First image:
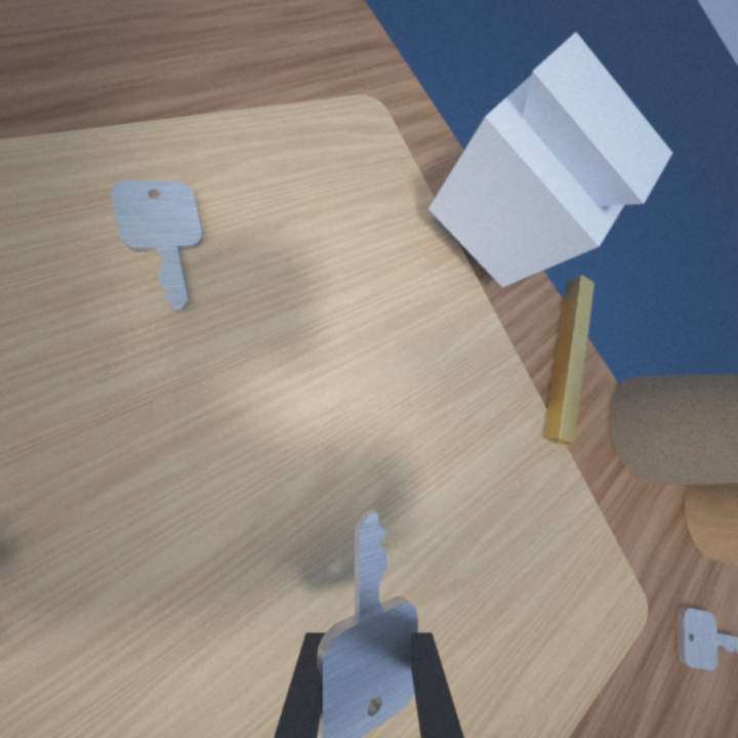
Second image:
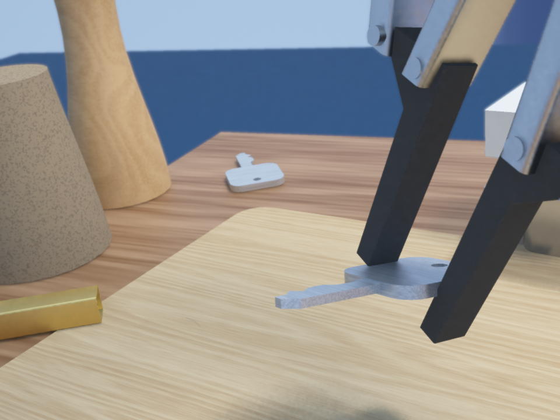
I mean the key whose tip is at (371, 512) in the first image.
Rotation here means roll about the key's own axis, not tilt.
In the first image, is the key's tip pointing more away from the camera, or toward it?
toward
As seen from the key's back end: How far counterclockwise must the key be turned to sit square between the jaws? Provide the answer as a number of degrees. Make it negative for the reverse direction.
+32
